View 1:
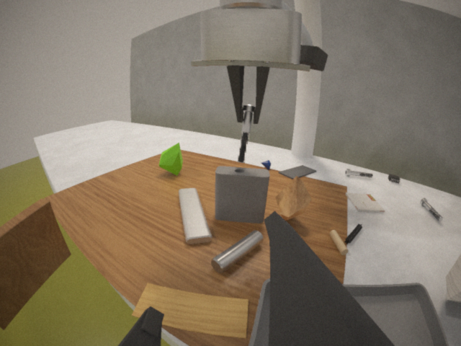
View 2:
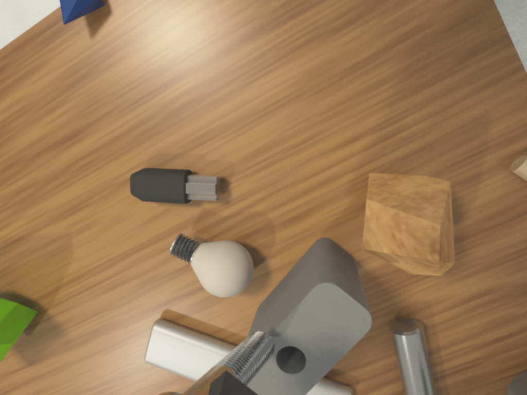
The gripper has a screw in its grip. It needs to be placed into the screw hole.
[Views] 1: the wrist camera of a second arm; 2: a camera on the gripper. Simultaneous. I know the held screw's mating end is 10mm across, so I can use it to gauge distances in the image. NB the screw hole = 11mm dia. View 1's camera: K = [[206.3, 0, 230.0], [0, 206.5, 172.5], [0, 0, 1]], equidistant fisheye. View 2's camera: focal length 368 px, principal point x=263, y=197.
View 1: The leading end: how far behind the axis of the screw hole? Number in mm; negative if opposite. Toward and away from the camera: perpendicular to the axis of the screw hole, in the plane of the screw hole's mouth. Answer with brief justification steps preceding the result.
View 1: leading end at x=240, y=162, screw hole at x=239, y=170
View 2: leading end at x=261, y=345, screw hole at x=290, y=360
Let g be the gap along the axis, d the offset away from view 1's camera, and s the offset to the right in view 1
s ≈ 0.7 mm
In view 1 it looks 9.6 mm out along the axis: 0.93 g + 0.36 d = 9.6
In view 2 it looks -10.7 mm across the axis (right is positive): -0.86 d + 0.51 s = -10.7
Solving: g = 5.3 mm, d = 12.9 mm
Answer: 12.9

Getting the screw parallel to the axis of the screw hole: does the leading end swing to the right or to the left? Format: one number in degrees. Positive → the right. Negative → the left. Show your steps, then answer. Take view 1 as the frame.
Leading end at x=240, y=162
50 mm back along its center line: x=247, y=119
If it were straight, that would be at x=243, y=118
The difference has a component of 4.7 px to the right
At about 0.9 px/mm, that's 4.7 / 0.9 = 5.2 mm
Its back end leans asin(5.2 / 50) = 6° that way, so its leading end points to the left
Answer: 6

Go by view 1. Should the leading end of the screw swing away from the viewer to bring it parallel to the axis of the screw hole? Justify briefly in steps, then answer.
If it were straight, the screw would be seen about 71° from end-on
It's seen about 87° from end-on
Its back end leans 87 - 71 = 16° away from the viewer, so its leading end points toward the viewer
Answer: yes
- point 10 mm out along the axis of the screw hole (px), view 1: x=240, y=162
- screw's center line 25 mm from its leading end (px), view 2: x=235, y=371
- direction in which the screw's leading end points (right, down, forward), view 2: [0.29, 0.09, 0.95]
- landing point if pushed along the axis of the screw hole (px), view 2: x=263, y=336
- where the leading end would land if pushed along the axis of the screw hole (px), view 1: x=240, y=166

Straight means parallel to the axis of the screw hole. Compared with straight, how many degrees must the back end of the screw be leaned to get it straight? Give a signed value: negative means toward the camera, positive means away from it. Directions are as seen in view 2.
+12°

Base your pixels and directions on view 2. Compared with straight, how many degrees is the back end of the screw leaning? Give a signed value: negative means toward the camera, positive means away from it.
-12°
